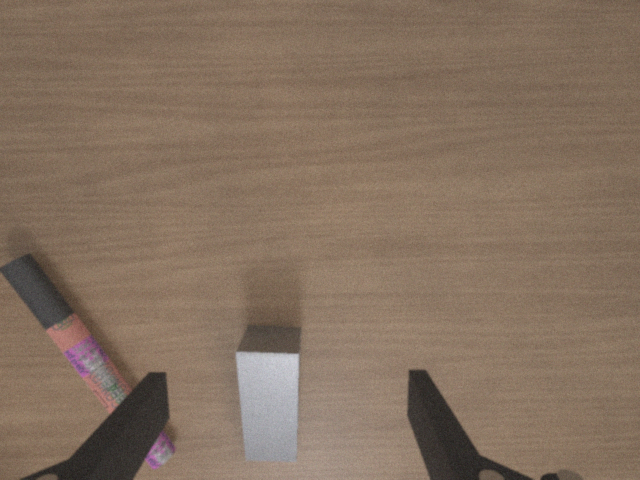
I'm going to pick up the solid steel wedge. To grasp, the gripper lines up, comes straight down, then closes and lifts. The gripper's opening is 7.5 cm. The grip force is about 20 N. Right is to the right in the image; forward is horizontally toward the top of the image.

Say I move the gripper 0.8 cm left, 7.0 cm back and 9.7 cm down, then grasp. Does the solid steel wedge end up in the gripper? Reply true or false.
true

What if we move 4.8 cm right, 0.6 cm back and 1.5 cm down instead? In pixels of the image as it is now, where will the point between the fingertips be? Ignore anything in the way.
[427, 386]

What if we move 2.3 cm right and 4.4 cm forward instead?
[364, 257]

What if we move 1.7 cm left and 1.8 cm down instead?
[243, 366]

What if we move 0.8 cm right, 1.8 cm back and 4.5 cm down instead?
[315, 374]

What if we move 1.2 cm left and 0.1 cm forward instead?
[249, 391]
